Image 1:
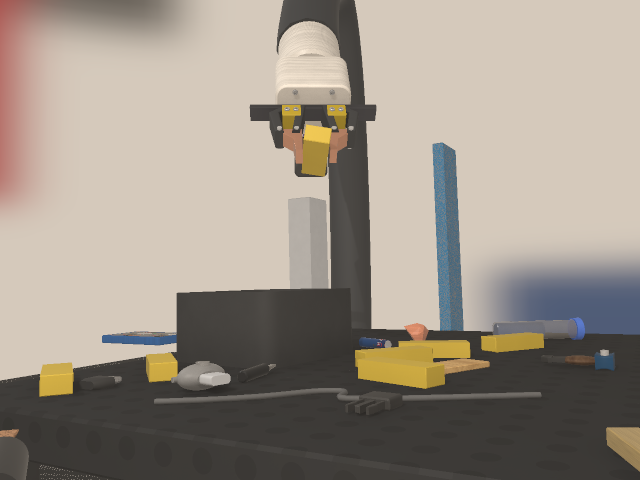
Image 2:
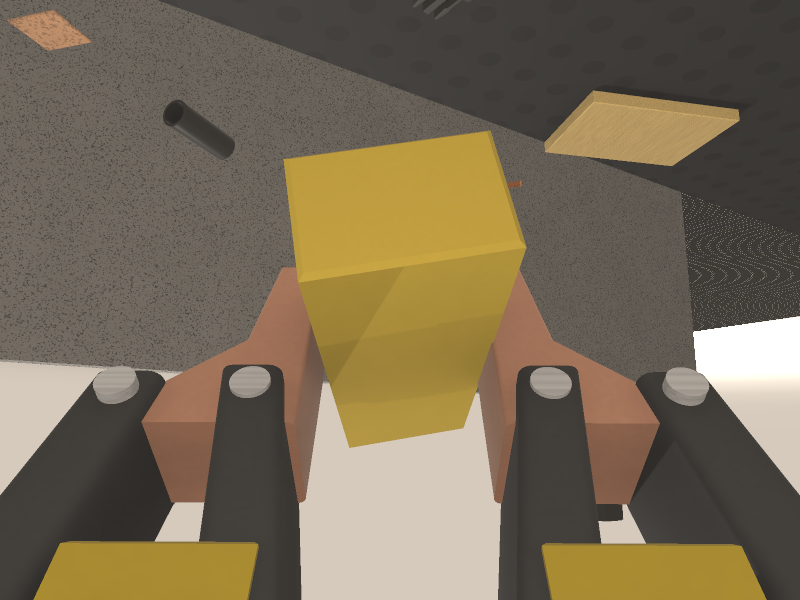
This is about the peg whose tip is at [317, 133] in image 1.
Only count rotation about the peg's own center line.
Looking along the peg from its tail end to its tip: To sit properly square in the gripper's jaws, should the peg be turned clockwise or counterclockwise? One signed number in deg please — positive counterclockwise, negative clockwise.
-10

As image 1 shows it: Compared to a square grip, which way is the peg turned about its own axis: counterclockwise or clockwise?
clockwise

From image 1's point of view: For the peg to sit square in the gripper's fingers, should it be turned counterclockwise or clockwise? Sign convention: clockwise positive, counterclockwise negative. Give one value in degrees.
-10

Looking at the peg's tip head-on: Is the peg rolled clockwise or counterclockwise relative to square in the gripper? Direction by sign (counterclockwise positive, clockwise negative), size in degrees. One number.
-10

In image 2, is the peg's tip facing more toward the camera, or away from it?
away
